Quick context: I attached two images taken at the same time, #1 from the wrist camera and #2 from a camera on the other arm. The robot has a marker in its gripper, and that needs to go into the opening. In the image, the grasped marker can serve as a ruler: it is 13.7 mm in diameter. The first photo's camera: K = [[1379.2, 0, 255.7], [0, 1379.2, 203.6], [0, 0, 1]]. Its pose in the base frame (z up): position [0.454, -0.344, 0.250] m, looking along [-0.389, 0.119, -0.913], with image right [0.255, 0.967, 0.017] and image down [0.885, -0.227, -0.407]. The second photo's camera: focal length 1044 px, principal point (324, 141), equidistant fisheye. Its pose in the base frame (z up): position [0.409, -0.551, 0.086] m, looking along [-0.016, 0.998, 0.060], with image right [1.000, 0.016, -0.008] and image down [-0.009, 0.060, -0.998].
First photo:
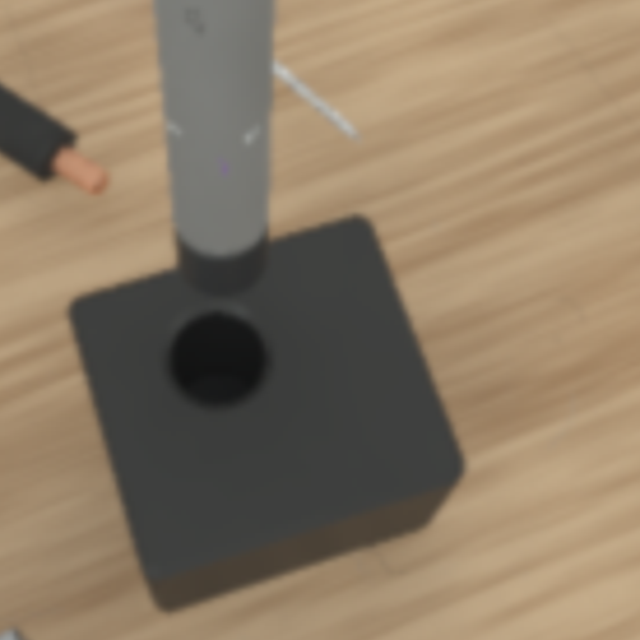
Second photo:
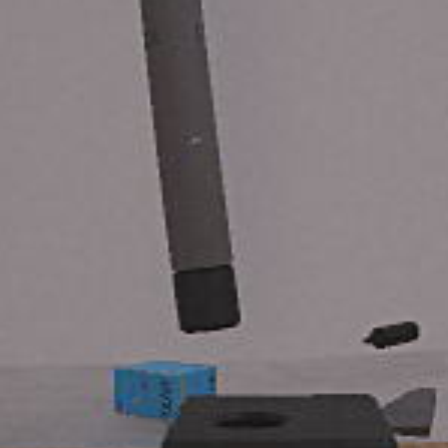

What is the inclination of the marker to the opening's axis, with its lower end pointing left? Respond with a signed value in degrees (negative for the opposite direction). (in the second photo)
-6.9

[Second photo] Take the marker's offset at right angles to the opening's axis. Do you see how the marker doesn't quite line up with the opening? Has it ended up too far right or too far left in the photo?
It's ended up too far left.

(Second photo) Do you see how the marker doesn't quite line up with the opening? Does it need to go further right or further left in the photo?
It needs to go further right.

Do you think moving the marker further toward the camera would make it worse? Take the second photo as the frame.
No

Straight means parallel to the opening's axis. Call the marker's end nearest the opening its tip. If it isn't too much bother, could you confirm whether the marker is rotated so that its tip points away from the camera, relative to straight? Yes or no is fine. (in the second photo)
No

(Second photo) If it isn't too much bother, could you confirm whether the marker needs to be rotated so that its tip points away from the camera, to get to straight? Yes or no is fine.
Yes
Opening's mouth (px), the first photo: (217, 354)
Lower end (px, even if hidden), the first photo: (222, 259)
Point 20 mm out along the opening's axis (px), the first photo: (216, 312)
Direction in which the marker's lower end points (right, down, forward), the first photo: [-0.01, 0.52, 0.86]
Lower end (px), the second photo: (210, 329)
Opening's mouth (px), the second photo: (248, 420)
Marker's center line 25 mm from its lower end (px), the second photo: (195, 215)
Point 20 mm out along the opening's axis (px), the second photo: (246, 329)
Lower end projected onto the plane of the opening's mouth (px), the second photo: (212, 417)
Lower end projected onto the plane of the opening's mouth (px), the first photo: (222, 303)

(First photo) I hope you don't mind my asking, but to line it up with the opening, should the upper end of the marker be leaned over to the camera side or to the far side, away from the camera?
Camera side

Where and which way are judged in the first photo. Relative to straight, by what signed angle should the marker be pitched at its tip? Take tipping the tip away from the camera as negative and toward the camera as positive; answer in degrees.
-7.2°
